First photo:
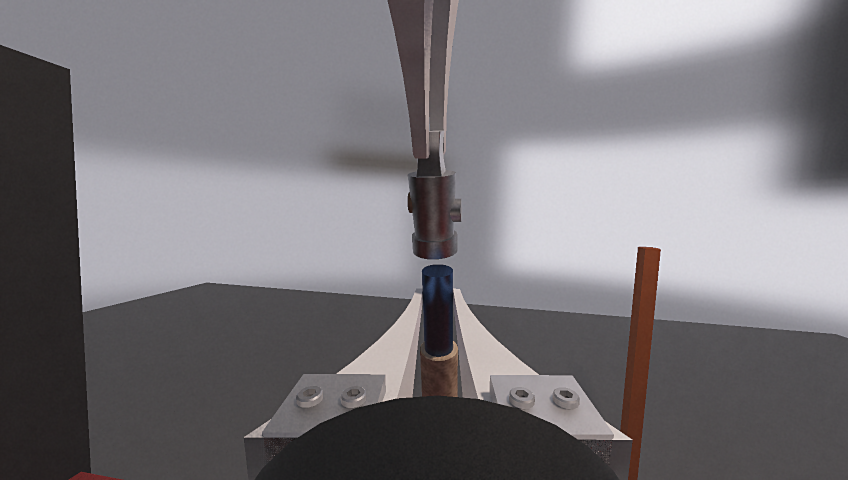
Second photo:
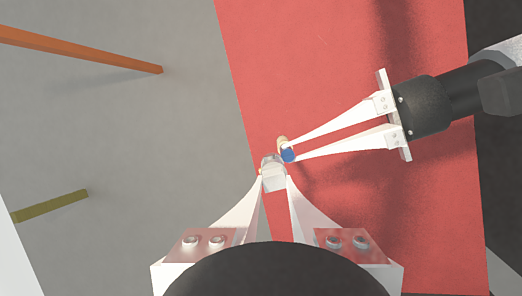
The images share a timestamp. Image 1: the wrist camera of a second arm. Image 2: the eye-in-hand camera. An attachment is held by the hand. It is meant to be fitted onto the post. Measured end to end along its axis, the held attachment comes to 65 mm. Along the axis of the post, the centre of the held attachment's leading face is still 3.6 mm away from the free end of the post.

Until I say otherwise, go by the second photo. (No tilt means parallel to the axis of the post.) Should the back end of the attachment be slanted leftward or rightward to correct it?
It should be slanted leftward.
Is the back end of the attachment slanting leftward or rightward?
It slants rightward.
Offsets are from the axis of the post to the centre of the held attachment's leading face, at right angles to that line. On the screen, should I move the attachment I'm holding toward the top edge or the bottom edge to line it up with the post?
top
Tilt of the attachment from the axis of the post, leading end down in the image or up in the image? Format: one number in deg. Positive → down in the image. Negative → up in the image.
-1
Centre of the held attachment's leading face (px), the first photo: (435, 250)
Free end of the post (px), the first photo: (437, 270)
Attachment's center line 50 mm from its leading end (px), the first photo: (431, 162)
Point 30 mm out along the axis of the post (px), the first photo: (436, 214)
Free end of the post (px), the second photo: (287, 155)
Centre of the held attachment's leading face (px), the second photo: (272, 163)
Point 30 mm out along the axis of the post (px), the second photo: (289, 161)
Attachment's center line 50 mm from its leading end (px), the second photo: (273, 177)
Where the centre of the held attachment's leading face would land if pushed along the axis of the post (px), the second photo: (272, 162)
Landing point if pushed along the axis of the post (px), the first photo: (435, 256)
